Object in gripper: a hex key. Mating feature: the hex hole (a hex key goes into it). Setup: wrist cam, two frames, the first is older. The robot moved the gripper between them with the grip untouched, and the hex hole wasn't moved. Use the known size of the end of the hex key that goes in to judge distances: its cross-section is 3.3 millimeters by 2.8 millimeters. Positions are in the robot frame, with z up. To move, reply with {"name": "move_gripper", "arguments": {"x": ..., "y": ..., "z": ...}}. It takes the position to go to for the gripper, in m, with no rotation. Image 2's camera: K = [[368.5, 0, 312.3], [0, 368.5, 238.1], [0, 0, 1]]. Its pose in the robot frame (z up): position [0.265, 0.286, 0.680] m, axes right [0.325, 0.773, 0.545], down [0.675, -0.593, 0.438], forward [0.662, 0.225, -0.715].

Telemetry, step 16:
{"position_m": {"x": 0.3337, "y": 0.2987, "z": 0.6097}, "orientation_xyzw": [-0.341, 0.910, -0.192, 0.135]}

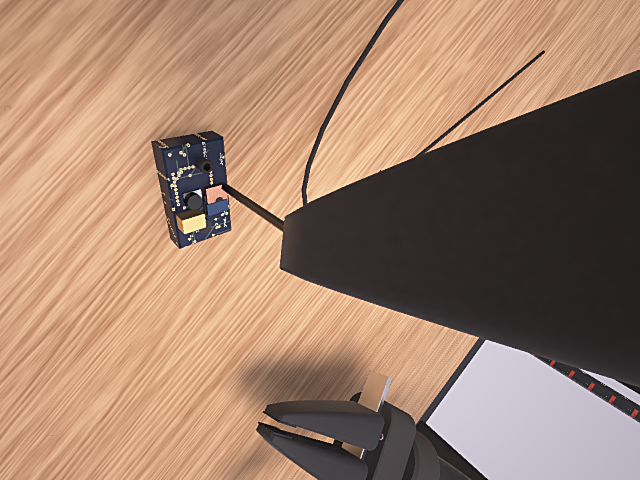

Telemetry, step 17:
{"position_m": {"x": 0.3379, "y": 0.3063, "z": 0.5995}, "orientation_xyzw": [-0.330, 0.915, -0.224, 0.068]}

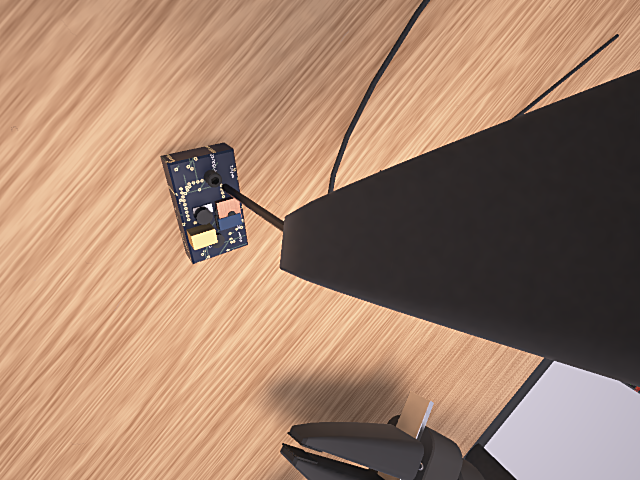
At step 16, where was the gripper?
{"x": 0.3337, "y": 0.2987, "z": 0.6097}
